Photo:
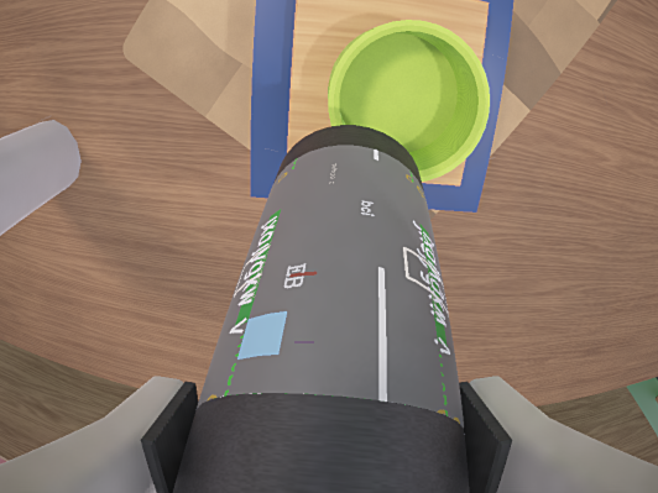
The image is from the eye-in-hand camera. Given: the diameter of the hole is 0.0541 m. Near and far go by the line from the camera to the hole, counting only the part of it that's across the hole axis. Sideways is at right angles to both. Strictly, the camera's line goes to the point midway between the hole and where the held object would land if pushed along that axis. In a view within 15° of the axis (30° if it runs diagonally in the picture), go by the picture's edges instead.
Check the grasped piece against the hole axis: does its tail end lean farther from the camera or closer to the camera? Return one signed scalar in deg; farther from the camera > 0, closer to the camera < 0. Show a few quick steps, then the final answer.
Leading end at (349, 188)
50 mm back along its center line: (340, 305)
If it were straight, that would be at (361, 274)
The difference has a component of 23.3 px farther from the camera
At about 3.56 px/mm, that's 23.3 / 3.56 = 6.5 mm
Its tail end leans asin(6.5 / 50) = 7° that way, so its leading end points closer to the camera
Answer: +7
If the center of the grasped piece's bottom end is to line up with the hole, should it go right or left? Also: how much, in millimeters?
Right, 34.3 mm
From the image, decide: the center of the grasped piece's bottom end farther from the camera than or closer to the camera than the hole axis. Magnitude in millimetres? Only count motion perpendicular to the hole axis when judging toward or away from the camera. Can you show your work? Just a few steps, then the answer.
Leading end at (349, 188), hole at (412, 104)
Gap along the axis ≈ 15.0 mm
Pushed straight in, it lands at (346, 173)
Its miss has a component of 29.2 px farther from the camera
Scale that way ≈ 2.58 px/mm
Offset = 29.2 / 2.58 = 11.3 mm
Answer: Farther, 11.3 mm
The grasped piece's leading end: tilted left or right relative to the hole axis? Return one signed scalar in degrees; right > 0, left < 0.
+10
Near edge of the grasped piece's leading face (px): (313, 136)
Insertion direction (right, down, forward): [0.00, -0.40, 0.92]
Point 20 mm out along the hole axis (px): (427, 114)
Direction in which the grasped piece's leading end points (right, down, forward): [0.09, -0.57, 0.81]
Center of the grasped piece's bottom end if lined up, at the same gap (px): (423, 111)
